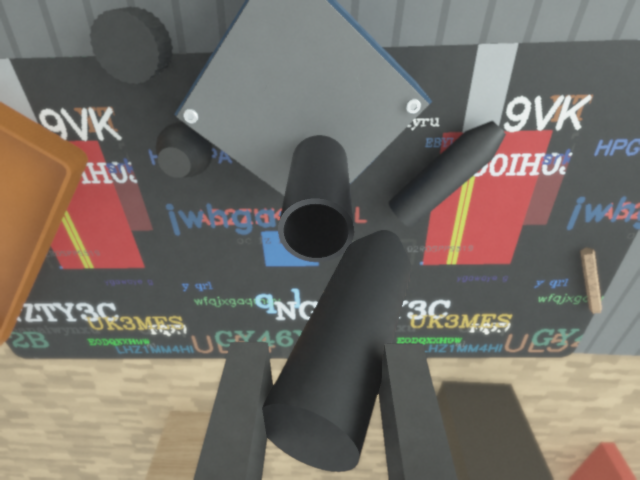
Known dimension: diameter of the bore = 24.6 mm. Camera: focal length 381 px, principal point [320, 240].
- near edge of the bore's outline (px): [312, 203]
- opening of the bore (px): [316, 232]
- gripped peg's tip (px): [385, 243]
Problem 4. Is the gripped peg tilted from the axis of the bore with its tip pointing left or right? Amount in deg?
19° right
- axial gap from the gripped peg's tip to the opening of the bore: 4.6 mm
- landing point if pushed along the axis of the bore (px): [384, 236]
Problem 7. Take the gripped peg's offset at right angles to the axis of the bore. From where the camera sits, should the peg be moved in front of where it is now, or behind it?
in front
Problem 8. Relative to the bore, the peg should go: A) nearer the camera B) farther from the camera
A
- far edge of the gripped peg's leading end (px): [385, 255]
